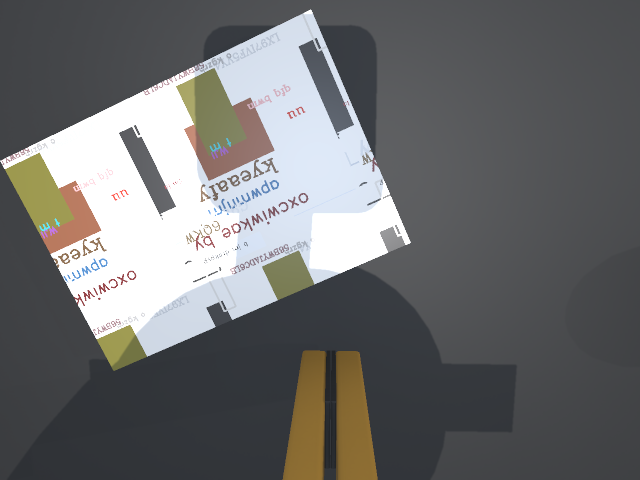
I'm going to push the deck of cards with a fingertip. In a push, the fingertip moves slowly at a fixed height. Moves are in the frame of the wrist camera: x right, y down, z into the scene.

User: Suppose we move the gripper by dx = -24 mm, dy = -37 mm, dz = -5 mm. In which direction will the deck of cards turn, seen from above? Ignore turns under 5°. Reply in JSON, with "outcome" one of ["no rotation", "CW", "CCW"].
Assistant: {"outcome": "no rotation"}

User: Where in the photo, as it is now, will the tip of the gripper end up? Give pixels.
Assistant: [251, 257]

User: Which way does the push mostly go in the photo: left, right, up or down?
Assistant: up

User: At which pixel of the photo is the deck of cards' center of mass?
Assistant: [214, 199]

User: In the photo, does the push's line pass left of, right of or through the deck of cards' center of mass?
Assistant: Through it

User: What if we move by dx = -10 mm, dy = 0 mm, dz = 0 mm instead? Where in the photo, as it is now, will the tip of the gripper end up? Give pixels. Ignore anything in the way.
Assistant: [299, 377]

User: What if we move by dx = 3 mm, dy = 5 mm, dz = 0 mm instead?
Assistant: [341, 395]

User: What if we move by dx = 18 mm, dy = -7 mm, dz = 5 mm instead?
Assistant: [386, 350]

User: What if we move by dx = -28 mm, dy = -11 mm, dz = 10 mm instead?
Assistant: [243, 334]
